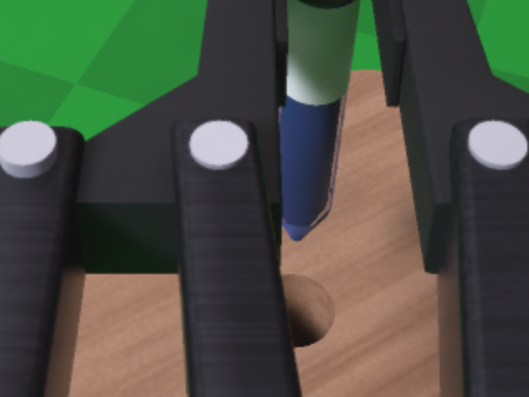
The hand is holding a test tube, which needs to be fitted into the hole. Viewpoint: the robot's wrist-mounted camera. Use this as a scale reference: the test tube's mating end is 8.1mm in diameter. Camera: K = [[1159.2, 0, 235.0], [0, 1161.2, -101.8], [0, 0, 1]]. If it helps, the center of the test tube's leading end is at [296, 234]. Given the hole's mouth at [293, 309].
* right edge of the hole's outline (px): [334, 313]

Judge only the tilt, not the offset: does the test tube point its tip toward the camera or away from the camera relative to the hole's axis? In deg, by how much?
away, 1°

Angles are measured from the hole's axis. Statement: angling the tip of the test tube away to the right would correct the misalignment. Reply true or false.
true
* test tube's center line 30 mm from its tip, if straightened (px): [304, 70]
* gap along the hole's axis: 18.5 mm

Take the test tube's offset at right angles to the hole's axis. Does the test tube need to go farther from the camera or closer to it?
Farther from the camera, by 1.3 mm.

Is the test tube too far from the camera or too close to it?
Too close to the camera, by 1.3 mm.
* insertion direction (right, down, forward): [0.00, 0.80, 0.60]
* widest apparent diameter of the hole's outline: 83 px
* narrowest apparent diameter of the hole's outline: 73 px
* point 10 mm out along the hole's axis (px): [295, 266]
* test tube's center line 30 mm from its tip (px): [314, 74]
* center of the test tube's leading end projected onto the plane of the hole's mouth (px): [292, 318]
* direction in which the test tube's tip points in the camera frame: [-0.03, 0.79, 0.62]
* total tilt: 2°
